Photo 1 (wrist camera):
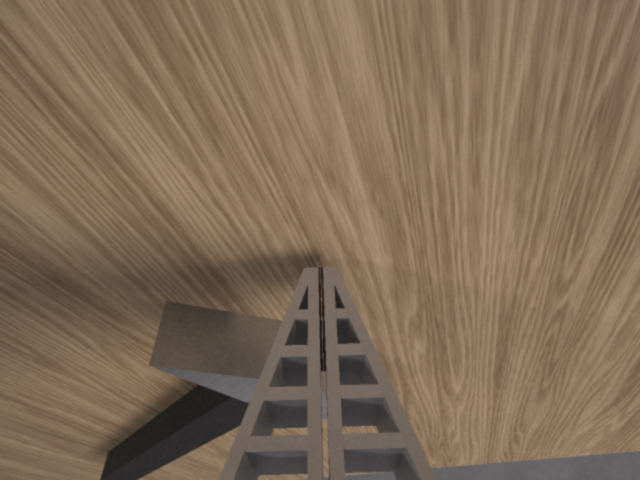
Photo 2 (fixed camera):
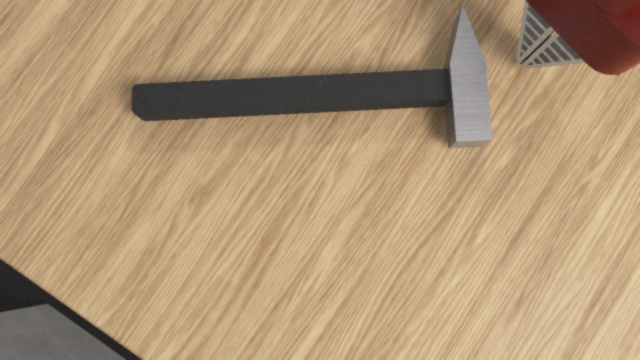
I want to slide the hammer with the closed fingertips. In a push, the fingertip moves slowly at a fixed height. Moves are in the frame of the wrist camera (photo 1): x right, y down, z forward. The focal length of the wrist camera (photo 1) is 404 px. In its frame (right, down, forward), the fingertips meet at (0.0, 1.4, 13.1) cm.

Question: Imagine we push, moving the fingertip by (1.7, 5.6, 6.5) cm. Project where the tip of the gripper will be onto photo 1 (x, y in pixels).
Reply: (356, 383)

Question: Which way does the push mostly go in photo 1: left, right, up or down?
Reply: down

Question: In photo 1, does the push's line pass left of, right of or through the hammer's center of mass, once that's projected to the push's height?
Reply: Right of it

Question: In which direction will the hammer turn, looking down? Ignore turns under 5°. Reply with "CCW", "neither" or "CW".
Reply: CW

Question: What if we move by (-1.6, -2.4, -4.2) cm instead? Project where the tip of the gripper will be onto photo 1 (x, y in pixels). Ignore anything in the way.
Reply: (250, 195)
